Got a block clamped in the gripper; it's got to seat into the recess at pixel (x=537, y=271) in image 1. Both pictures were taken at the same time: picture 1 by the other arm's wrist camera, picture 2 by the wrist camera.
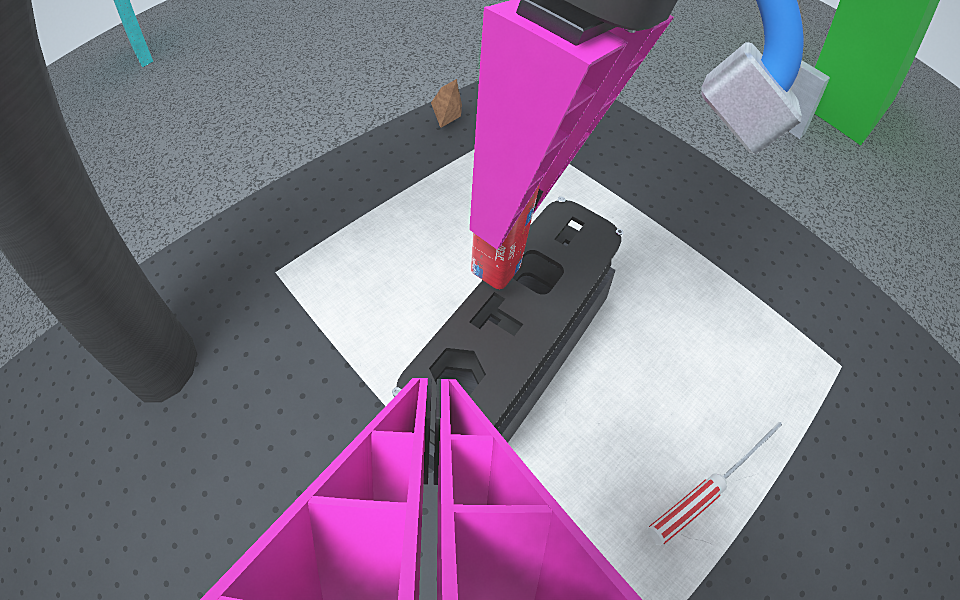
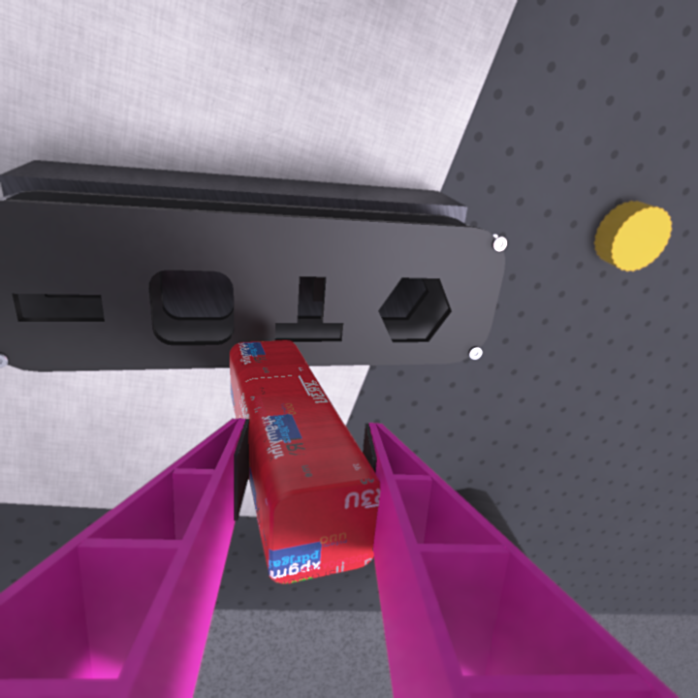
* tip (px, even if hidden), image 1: (495, 267)
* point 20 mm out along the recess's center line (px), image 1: (542, 252)
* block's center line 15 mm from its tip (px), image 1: (497, 254)
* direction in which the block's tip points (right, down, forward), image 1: [-0.05, 0.44, 0.90]
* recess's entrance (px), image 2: (193, 309)
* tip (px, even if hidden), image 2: (264, 371)
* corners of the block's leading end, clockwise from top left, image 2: (231, 344), (295, 341), (293, 397), (232, 402)
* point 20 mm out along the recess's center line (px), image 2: (188, 330)
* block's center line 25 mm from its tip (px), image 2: (277, 404)
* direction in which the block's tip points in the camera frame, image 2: [-0.32, -0.37, 0.87]
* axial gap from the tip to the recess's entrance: 17 mm
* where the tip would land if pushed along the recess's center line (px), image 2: (261, 352)
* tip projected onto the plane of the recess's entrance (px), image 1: (493, 283)
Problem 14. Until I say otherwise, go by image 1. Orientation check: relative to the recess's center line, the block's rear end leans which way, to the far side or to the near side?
near side
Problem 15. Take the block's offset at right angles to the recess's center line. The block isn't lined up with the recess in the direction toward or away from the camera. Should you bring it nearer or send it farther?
Farther
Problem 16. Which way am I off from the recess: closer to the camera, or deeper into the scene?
Closer to the camera.
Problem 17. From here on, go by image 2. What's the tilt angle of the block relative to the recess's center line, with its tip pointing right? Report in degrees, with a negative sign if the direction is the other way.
-6
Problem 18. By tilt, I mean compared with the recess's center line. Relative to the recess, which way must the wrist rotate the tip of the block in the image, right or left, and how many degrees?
Right, 6 degrees
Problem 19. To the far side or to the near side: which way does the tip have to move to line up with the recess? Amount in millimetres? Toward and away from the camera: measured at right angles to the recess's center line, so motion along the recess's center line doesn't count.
16 mm to the near side
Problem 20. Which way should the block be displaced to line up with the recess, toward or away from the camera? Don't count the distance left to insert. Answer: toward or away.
toward
